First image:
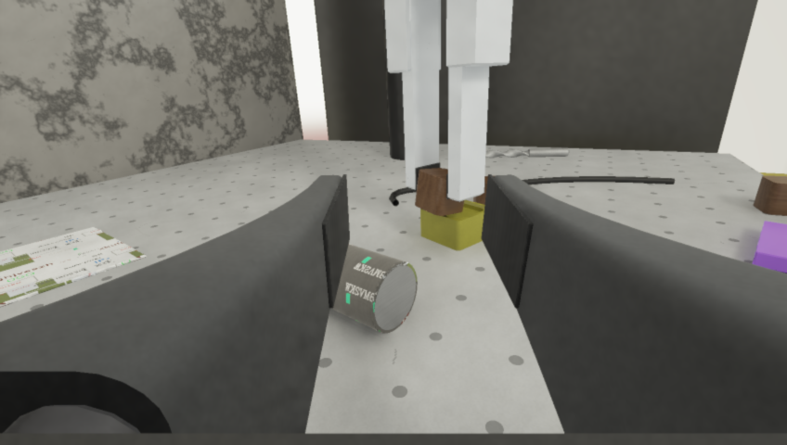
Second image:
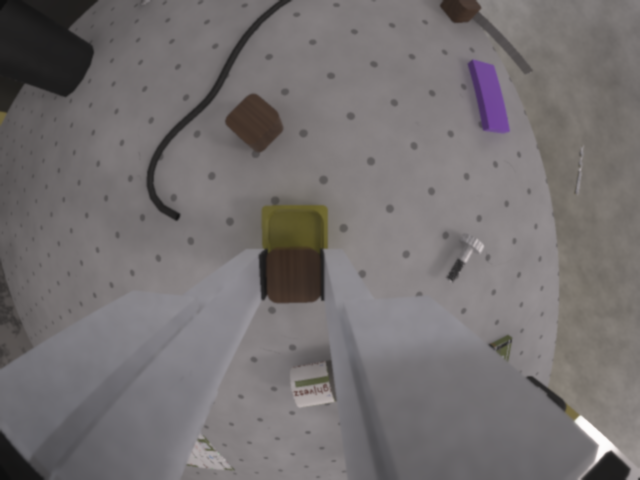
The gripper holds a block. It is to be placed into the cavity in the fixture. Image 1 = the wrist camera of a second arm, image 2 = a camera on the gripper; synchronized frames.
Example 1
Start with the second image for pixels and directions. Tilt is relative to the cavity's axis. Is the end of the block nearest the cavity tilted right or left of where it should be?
left
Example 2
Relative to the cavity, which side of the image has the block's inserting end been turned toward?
Left
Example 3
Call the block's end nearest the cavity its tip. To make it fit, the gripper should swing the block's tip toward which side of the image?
Right
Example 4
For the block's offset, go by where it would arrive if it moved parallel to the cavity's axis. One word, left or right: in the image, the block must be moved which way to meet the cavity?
right
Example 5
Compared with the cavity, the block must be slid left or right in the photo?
Right
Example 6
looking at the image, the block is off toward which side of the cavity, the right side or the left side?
the left side
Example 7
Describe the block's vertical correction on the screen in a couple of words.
Move it up
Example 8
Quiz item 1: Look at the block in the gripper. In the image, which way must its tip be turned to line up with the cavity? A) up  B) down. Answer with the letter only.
A
